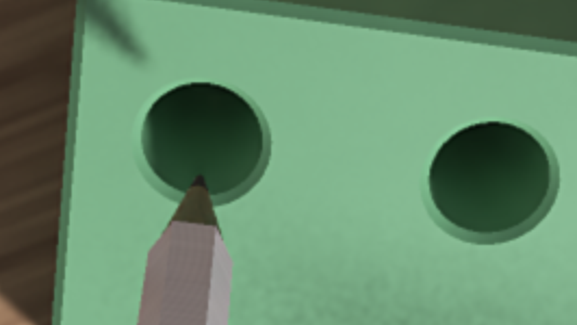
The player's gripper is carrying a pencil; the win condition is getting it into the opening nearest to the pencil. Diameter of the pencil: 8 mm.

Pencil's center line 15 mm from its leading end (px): [191, 249]
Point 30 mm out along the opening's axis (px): [184, 281]
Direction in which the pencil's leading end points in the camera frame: [0.04, -0.62, 0.79]
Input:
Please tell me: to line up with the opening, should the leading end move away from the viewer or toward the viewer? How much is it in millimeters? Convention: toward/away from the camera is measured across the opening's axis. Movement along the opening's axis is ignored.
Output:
Away, 1.7 mm
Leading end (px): [199, 178]
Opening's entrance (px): [201, 143]
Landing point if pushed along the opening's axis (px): [205, 128]
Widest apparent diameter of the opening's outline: 122 px
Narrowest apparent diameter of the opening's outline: 112 px
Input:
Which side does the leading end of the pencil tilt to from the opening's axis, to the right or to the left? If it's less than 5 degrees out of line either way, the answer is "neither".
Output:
neither
